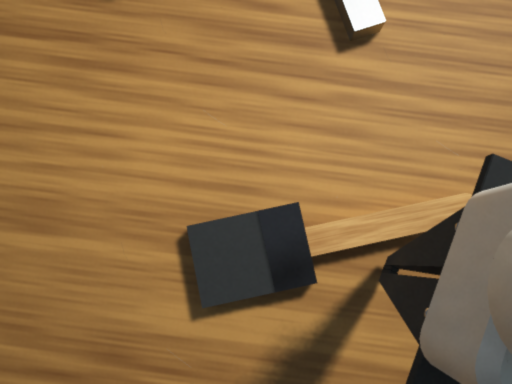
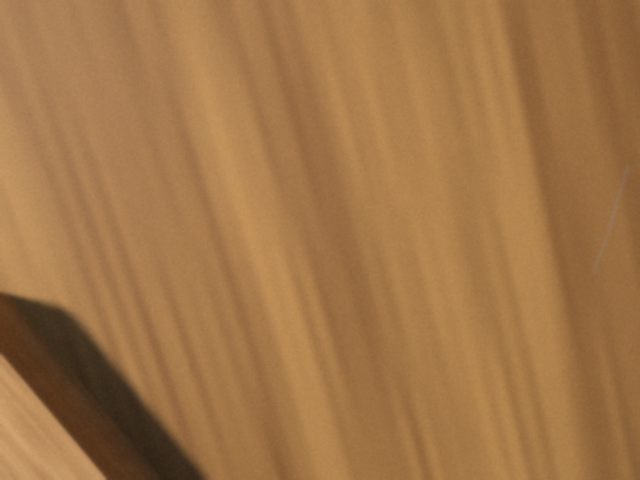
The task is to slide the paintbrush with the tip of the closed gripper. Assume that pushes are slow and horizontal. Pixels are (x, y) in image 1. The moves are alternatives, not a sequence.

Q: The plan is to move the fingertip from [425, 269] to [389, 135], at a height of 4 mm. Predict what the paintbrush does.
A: It slides, and turns counterclockwise by about 35° (seen from above).

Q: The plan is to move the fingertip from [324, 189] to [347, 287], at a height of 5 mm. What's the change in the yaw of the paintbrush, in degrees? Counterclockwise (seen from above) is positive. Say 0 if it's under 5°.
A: -35

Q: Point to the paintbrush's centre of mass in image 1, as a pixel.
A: [304, 242]

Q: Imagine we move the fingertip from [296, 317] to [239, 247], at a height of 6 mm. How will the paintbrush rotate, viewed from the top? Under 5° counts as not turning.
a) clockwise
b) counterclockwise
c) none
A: a

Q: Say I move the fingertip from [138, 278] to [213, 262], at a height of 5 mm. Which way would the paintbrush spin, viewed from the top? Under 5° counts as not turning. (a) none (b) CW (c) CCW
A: a

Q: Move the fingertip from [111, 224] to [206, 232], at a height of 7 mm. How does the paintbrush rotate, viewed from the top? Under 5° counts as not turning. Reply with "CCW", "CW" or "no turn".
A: no turn

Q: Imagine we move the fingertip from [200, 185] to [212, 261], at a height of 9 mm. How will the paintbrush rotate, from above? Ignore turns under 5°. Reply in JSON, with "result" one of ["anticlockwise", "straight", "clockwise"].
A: {"result": "anticlockwise"}

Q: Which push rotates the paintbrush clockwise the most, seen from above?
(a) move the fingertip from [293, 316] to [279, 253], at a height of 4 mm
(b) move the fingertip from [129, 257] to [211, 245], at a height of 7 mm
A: (a)

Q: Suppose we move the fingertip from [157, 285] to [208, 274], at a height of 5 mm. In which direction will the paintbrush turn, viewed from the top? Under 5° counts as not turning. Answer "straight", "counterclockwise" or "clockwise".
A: straight

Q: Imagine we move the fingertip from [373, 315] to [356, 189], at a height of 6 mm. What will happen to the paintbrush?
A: It slides, and turns counterclockwise by about 25° (seen from above).
